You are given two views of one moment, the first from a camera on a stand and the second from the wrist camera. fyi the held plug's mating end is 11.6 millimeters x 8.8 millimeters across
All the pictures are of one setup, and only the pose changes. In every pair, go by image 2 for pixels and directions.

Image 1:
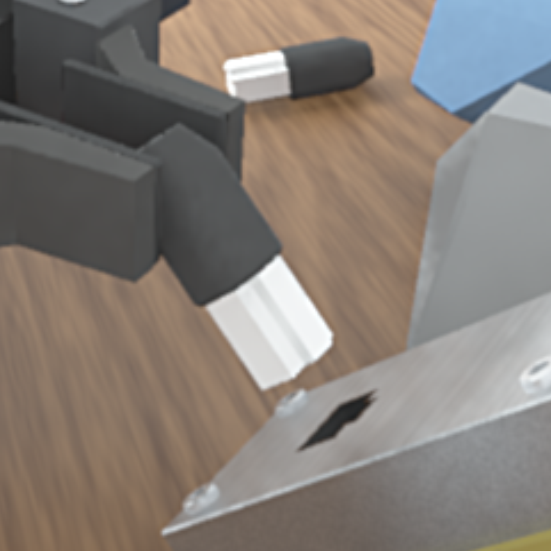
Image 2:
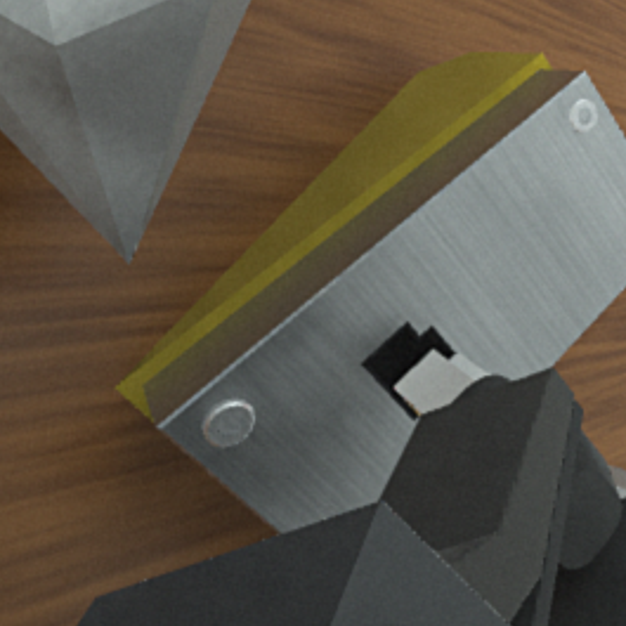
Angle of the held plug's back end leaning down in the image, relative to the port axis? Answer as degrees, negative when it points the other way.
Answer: 0.0

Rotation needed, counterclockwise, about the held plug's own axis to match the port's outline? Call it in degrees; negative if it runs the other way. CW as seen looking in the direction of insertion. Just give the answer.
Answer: 0.0

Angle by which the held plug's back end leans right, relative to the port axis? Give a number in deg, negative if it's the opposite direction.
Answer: 0.0

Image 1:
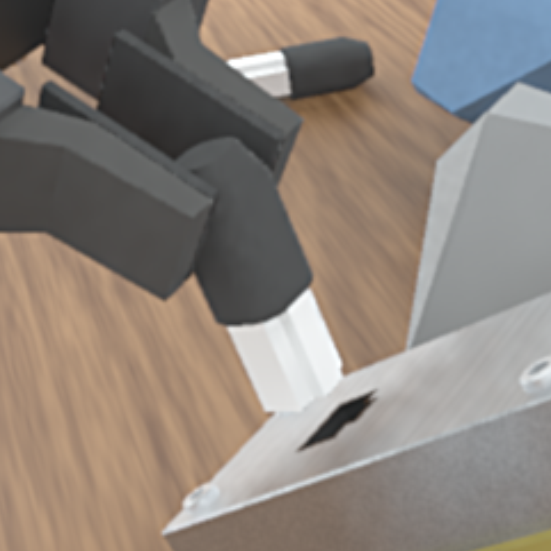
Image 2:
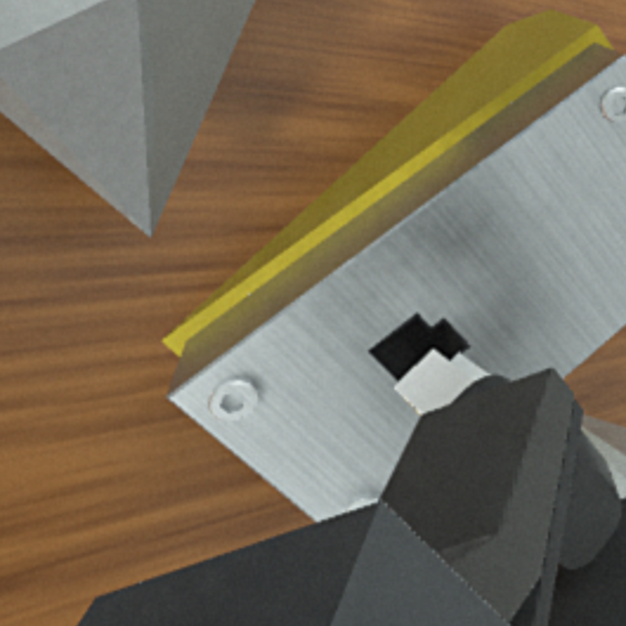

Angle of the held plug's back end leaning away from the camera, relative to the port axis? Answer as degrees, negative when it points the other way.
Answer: -4.3

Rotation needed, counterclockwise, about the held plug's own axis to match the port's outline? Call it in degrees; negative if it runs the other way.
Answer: 2.4

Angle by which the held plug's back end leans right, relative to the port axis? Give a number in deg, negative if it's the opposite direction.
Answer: 16.4

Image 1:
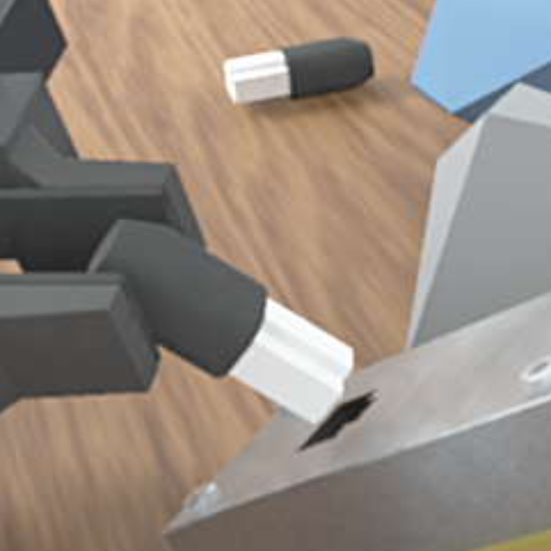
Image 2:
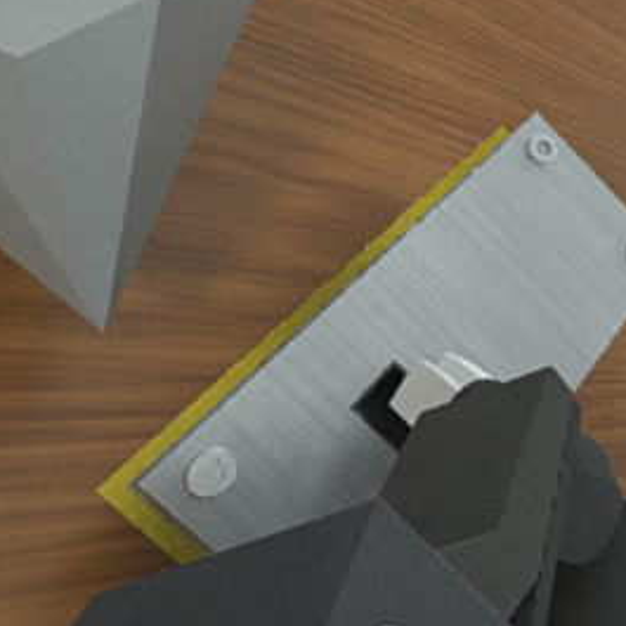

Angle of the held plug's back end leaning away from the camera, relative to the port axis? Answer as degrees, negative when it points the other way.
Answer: 1.4

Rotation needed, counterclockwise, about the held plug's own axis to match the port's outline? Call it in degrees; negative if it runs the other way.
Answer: -20.0

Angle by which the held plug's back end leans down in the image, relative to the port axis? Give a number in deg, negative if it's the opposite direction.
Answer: 24.7

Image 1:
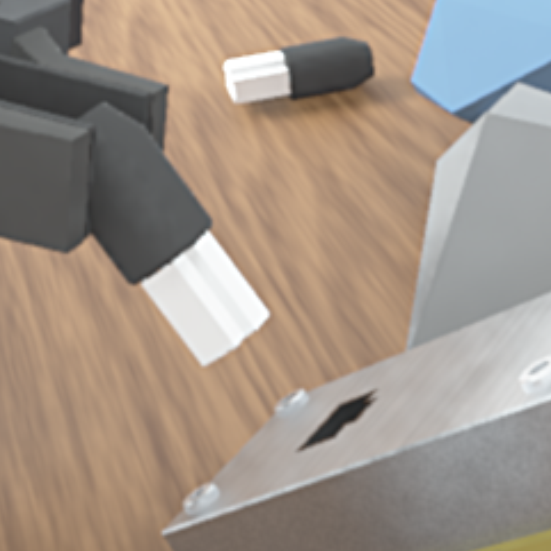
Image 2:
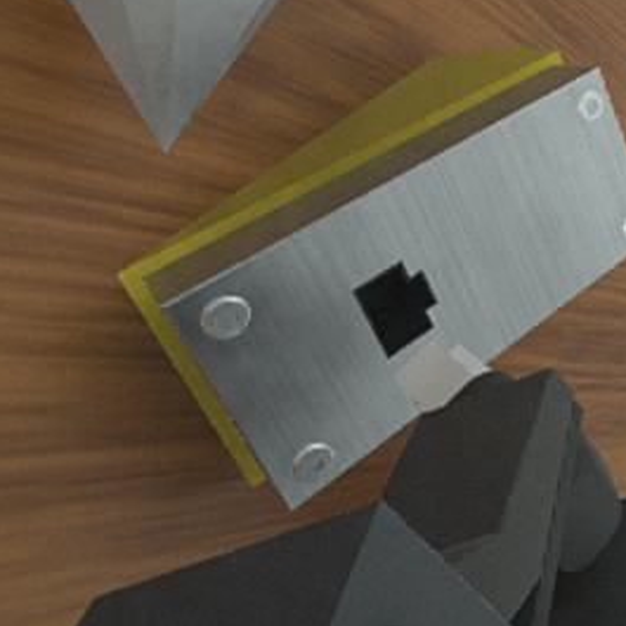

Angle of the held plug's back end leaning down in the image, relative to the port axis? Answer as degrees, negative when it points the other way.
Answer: 1.9

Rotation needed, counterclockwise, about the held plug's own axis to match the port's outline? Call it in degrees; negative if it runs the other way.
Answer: -11.2

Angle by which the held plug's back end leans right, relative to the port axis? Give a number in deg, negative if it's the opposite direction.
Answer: -1.7
